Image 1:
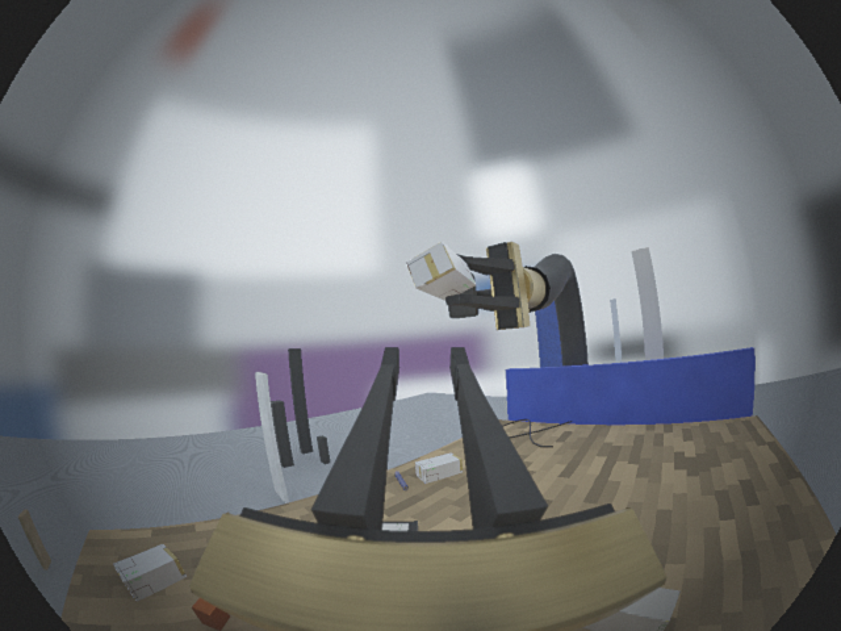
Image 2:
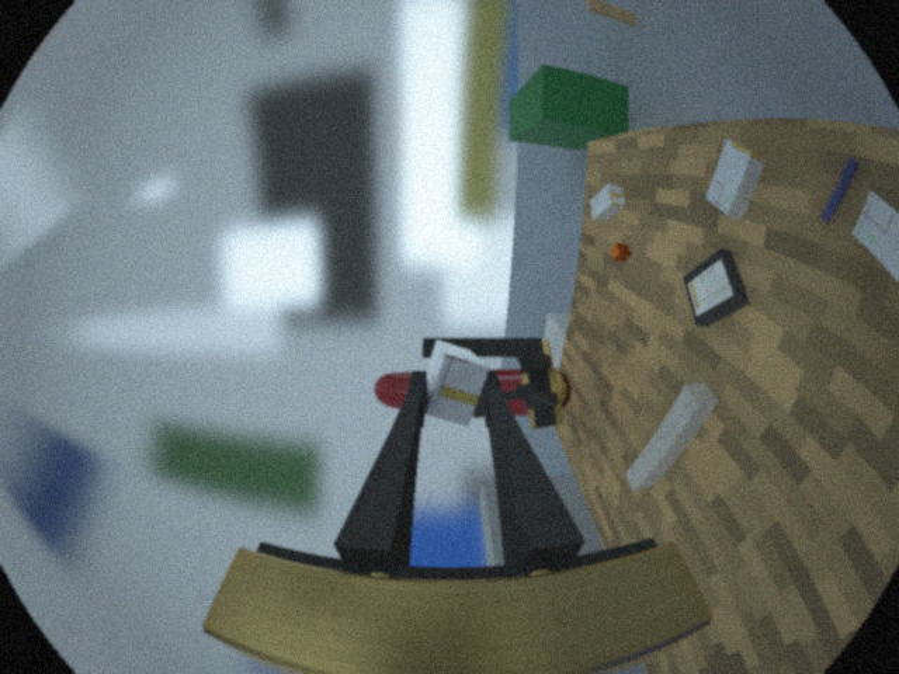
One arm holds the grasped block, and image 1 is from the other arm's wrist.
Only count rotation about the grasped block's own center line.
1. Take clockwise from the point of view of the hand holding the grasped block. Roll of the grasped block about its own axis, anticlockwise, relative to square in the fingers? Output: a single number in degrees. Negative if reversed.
-18.9
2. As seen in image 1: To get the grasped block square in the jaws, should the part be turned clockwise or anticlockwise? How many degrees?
Clockwise, 18.9°
